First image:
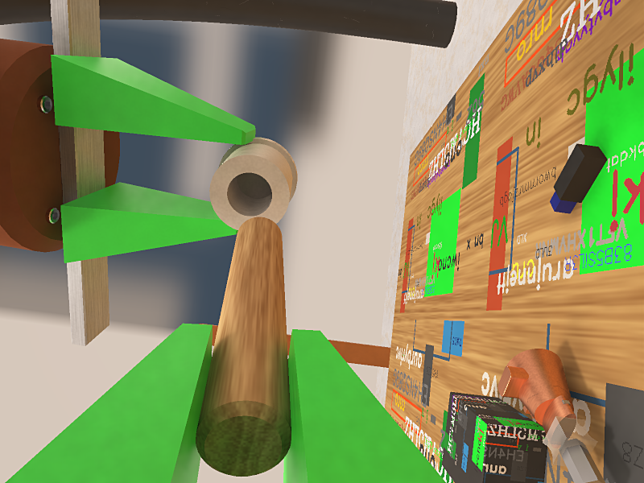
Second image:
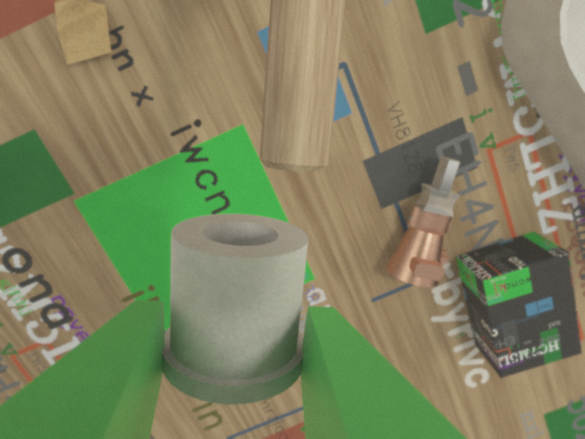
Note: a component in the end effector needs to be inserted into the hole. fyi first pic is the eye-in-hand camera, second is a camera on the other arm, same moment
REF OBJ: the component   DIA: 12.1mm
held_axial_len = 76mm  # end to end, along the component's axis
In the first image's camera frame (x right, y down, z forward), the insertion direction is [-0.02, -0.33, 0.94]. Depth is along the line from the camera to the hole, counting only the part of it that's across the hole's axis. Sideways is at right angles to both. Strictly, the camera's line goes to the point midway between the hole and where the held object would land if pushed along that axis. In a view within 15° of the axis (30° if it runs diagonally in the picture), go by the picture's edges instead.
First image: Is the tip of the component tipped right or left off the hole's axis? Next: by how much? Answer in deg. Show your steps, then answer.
Tip at (259, 236)
50 mm back along its center line: (252, 335)
If it were straight, that would be at (230, 332)
The difference has a component of 21.3 px right
At about 5.75 px/mm, that's 21.3 / 5.75 = 3.7 mm
Its tail end leans asin(3.7 / 50) = 4° that way, so its tip points left
Final answer: 4° left
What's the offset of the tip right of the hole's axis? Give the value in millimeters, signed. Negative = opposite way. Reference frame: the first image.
6.7
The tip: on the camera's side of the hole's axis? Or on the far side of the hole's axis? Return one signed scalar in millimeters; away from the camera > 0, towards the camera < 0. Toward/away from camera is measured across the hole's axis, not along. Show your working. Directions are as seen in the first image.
The first image: tip at (259, 236), hole at (249, 194)
The second image: tip at (293, 168), hole at (241, 232)
Let g be the gap along the axis, d the offset away from the first image's camera, and s the offset to the right in the first image
s ≈ 6.7 mm
In the first image it looks 9.0 mm out along the axis: 0.28 g + 0.96 d - 0.08 s = 9.0
In the second image it looks 11.6 mm out along the axis: 0.95 g - 0.09 d + 0.3 s = 11.6
Solving: g = 10.7 mm, d = 6.8 mm
Final answer: 6.8
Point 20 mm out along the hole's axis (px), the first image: (239, 215)
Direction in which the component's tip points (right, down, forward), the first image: [-0.09, -0.35, 0.93]
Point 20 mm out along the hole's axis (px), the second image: (248, 111)
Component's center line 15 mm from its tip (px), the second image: (301, 79)
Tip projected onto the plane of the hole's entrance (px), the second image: (288, 227)
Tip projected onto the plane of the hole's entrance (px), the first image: (263, 224)
